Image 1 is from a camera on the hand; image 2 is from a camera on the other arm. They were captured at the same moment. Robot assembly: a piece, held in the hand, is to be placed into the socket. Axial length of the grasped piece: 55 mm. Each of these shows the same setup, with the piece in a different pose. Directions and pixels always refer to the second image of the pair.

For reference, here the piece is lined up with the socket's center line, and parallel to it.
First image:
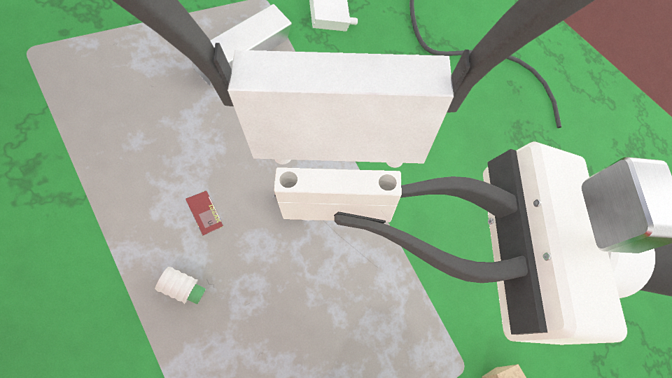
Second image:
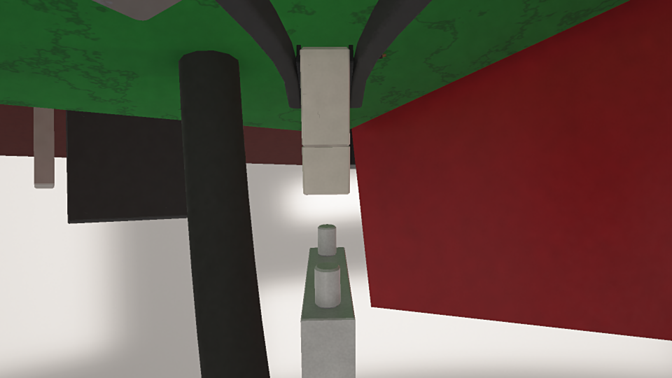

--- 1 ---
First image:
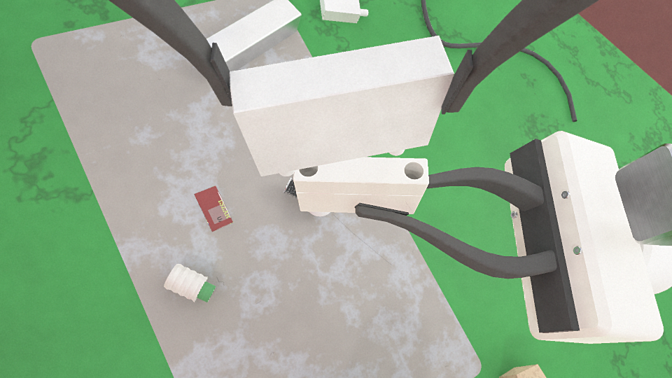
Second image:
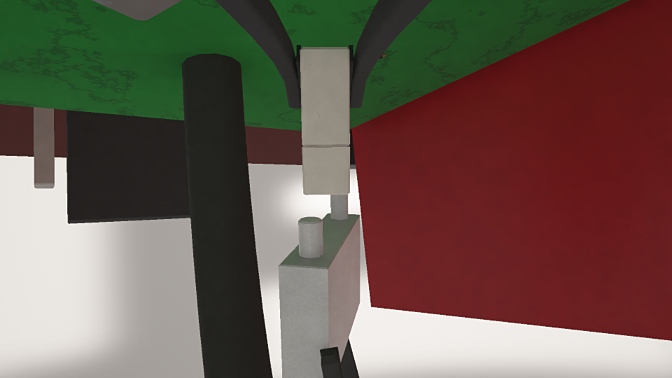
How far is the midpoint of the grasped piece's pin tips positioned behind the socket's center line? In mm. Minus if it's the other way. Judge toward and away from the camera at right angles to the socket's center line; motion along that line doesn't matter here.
+8.7

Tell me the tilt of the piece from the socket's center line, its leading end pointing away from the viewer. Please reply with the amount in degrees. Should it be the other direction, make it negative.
-1
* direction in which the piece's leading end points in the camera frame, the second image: [-0.01, -0.98, -0.18]
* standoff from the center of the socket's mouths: 9.9 mm
